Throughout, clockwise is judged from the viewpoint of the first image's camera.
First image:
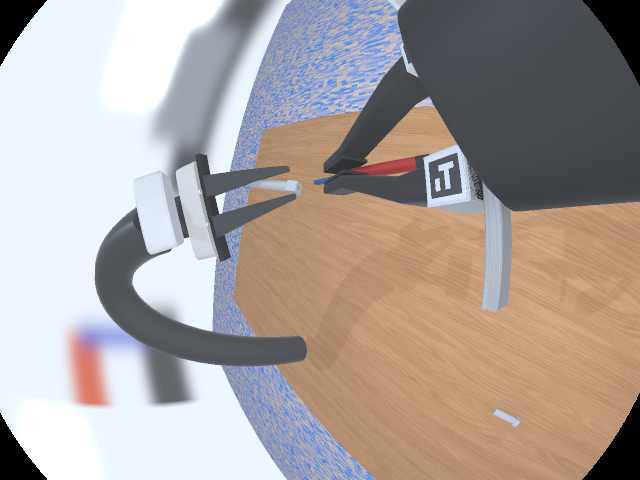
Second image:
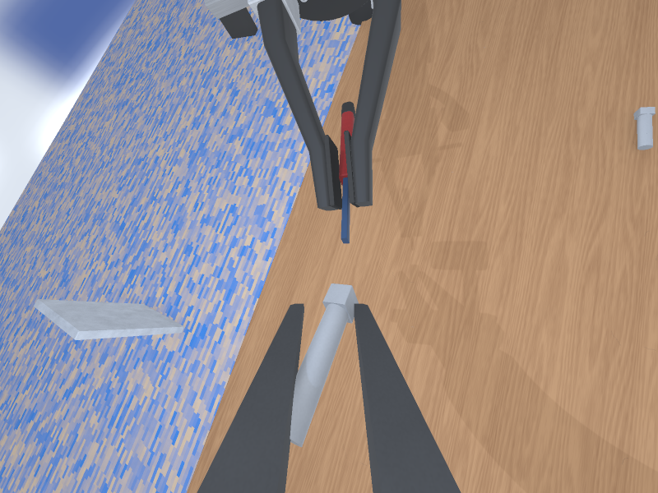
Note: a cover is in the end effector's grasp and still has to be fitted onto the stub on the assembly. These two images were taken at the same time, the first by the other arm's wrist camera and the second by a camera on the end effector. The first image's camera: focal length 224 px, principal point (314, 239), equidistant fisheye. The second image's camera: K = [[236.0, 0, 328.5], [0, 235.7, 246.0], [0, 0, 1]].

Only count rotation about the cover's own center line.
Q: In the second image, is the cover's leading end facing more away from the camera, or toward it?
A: away
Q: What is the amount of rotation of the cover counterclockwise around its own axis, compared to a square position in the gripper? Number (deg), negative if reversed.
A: -19
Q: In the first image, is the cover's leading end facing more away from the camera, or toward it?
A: toward
